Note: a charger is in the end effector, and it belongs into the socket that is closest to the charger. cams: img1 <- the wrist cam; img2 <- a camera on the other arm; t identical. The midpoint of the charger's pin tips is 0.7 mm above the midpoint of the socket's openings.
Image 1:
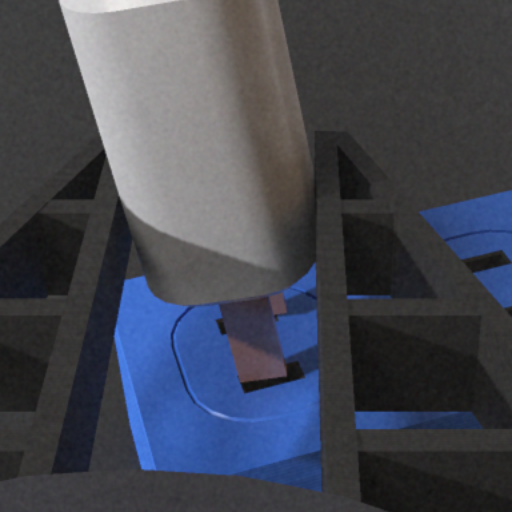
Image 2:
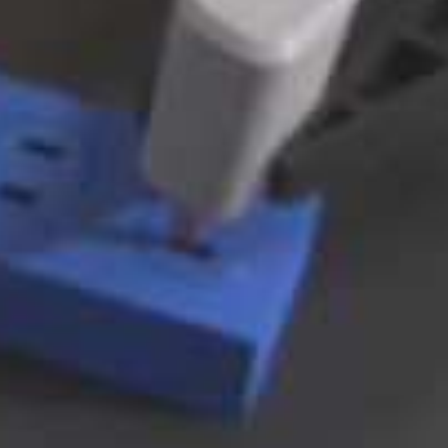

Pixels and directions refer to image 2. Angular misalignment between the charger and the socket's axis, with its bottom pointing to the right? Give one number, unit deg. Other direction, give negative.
-6
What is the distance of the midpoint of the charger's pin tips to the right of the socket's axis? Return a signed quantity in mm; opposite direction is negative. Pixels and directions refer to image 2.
-0.6
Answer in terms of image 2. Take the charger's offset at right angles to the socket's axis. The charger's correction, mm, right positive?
0.6 mm
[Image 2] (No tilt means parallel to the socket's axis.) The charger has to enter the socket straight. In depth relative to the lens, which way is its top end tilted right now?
Toward the lens
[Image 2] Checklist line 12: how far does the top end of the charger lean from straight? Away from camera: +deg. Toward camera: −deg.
-2°
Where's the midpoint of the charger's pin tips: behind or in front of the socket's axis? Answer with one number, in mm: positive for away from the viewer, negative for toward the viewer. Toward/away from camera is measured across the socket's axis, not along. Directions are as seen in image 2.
0.7
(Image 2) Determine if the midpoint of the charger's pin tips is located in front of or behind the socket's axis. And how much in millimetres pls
0.7 mm behind
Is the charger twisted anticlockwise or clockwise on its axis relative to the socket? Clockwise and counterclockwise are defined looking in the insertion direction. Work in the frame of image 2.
clockwise
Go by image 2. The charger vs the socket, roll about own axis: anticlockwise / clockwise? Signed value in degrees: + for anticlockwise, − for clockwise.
-17
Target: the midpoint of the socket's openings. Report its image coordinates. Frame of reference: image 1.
[258, 347]
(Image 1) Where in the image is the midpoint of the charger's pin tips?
[264, 344]
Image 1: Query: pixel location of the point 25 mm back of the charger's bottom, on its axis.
[227, 197]
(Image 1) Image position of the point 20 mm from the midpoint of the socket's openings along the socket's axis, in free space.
[246, 227]
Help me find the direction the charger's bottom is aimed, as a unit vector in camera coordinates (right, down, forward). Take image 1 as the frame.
[0.18, 0.84, 0.51]
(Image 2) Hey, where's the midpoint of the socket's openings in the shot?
[203, 223]
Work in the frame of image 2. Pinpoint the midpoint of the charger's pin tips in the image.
[201, 218]
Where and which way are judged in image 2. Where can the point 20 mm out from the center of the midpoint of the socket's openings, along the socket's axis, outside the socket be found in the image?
[211, 153]
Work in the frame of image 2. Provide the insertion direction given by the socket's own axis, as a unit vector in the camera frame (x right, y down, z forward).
[-0.01, 0.55, 0.83]
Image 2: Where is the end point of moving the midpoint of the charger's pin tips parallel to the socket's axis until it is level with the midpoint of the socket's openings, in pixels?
[201, 220]
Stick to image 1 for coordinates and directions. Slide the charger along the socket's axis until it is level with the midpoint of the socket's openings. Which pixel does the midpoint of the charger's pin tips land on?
[265, 348]
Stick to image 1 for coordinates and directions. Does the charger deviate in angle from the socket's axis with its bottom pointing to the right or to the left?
right
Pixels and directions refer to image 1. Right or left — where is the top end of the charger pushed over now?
It is pushed over to the left.
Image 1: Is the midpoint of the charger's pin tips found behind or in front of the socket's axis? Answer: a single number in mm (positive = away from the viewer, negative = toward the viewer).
-0.4
